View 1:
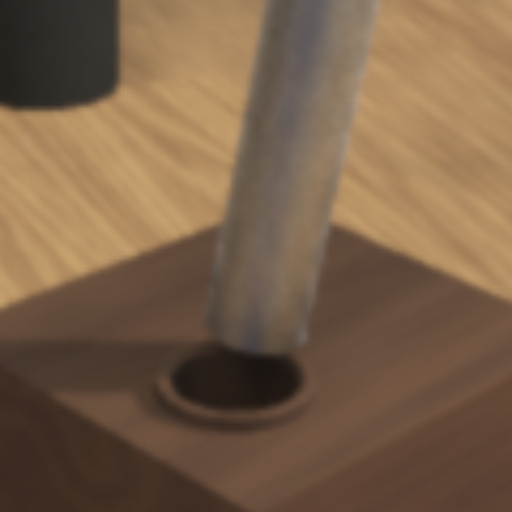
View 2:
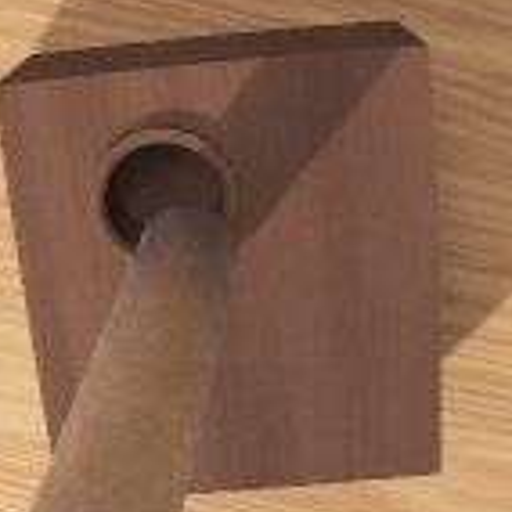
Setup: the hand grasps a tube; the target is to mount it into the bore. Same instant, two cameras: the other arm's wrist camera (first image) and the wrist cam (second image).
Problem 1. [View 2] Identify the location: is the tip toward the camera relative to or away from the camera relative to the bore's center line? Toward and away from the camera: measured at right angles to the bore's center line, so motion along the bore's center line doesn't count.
away
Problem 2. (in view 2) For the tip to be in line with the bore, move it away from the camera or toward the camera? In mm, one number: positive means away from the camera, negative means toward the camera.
-7.5
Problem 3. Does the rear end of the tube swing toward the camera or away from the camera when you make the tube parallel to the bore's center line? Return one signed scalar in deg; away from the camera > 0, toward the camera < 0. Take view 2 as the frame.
-7.6
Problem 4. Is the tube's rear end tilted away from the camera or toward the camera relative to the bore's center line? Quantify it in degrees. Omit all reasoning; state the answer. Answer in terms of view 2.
7.6° away
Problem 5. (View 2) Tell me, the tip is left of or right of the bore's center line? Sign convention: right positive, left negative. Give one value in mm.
6.4
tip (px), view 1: (254, 328)
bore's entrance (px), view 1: (235, 375)
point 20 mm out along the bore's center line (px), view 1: (238, 278)
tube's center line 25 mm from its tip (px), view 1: (279, 208)
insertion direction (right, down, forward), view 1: [-0.07, 0.87, 0.48]
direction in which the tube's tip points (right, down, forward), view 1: [-0.22, 0.86, 0.46]
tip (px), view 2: (189, 251)
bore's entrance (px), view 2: (163, 201)
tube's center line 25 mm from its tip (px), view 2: (170, 312)
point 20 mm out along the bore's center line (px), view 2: (157, 232)
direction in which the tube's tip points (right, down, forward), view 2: [0.15, -0.45, 0.88]
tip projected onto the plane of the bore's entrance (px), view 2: (189, 243)
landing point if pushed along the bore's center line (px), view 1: (253, 351)
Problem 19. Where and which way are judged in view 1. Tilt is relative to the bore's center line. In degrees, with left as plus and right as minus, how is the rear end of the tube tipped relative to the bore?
-8.7°
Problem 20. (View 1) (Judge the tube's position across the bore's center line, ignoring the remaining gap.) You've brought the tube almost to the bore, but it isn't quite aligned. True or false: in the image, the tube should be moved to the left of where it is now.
True
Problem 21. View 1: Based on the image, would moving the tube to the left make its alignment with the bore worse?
No
